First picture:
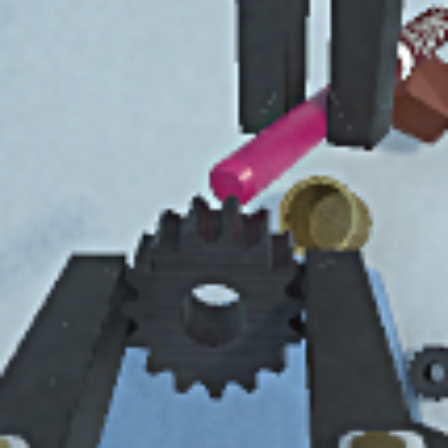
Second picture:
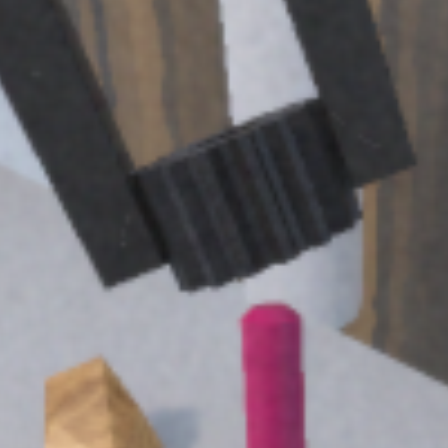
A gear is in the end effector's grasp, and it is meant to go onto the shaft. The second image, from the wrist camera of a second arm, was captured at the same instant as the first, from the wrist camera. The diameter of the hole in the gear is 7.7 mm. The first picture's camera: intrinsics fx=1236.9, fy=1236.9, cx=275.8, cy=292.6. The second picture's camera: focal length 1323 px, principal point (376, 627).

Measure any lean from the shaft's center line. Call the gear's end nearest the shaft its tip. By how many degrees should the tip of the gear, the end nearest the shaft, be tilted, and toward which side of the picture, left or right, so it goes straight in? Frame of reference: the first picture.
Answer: 20° to the right

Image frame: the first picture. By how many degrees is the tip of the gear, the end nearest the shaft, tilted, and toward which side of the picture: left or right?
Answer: 20° to the left

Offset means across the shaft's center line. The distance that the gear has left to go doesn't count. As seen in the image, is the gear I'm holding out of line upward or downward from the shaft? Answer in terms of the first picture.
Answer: downward

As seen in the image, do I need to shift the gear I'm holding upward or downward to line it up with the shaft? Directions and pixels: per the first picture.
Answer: upward
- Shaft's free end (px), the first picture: (228, 186)
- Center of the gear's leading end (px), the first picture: (218, 275)
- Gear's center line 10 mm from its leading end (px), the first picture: (214, 306)
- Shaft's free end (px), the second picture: (270, 306)
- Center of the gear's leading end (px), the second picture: (271, 252)
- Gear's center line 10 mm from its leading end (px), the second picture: (235, 161)
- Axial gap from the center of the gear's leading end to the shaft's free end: 3.8 mm
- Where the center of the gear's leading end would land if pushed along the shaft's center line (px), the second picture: (273, 288)
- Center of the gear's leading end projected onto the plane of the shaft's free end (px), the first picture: (229, 265)

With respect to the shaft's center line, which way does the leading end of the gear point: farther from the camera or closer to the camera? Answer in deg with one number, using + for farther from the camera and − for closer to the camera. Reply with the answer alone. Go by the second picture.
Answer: 0

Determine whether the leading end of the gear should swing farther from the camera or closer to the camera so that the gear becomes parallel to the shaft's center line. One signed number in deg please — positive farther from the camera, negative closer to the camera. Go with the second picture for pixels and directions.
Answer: 0

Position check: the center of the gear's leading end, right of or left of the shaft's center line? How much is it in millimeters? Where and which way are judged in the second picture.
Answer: 0.3 mm right
